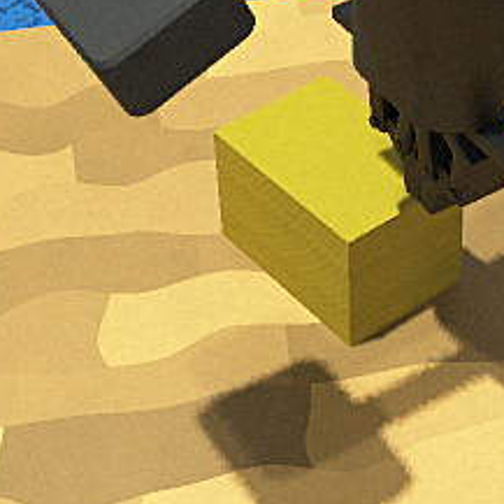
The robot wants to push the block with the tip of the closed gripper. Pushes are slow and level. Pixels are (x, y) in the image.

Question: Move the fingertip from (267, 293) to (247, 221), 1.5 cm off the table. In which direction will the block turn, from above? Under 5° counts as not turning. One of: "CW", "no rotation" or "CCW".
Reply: CW

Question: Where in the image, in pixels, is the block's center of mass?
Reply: (337, 205)

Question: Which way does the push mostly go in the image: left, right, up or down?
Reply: up
